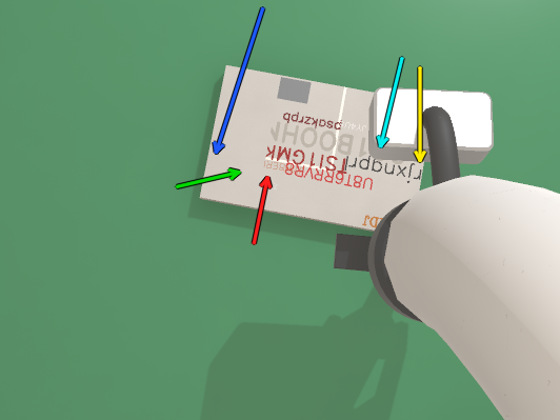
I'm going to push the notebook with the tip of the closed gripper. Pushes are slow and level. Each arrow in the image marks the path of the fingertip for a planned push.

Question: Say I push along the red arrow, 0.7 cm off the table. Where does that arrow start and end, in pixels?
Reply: From (254, 243) to (267, 177)

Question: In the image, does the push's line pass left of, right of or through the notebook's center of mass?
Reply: Left of it

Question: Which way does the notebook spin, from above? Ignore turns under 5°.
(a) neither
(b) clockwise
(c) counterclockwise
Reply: b
